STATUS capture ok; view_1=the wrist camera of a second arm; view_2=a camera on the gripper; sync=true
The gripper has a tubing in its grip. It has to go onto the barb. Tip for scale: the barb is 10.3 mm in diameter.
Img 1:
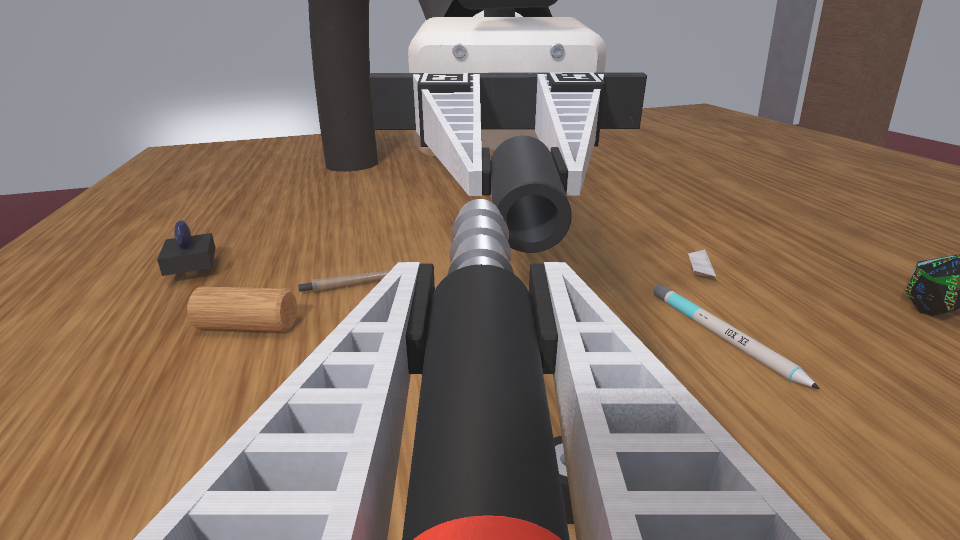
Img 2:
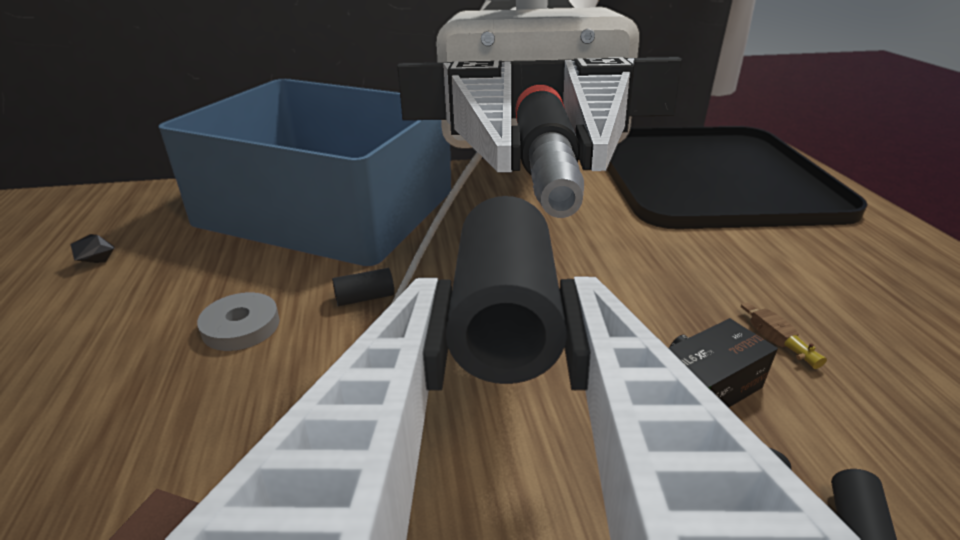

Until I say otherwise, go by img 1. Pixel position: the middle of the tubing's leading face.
[532, 219]
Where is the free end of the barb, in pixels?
[479, 218]
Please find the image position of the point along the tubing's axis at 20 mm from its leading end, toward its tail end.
[525, 183]
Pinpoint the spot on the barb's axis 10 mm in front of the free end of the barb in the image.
[479, 198]
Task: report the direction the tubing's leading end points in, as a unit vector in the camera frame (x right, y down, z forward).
[0.01, 0.50, -0.87]
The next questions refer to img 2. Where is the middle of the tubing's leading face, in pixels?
[505, 236]
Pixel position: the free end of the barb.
[561, 198]
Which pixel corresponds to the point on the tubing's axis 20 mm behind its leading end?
[505, 293]
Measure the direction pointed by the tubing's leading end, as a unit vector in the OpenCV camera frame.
[0.03, -0.48, 0.88]
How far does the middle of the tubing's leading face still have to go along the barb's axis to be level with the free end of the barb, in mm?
8.4 mm
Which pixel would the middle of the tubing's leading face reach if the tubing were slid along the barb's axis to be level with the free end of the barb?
[505, 218]
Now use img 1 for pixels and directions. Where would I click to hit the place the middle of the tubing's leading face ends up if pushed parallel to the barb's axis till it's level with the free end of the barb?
[536, 237]
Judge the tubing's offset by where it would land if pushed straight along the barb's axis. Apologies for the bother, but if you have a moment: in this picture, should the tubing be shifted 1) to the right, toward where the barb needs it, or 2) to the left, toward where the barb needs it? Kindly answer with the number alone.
2
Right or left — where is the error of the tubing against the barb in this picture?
Right
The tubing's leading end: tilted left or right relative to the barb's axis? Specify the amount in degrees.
0 deg
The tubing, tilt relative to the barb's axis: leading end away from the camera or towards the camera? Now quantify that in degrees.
0 deg
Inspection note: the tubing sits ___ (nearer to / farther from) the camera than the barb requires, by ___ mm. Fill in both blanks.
Farther from, 5.4 mm
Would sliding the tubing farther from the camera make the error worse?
Yes
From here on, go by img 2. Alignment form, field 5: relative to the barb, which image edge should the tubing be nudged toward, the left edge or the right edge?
Right edge
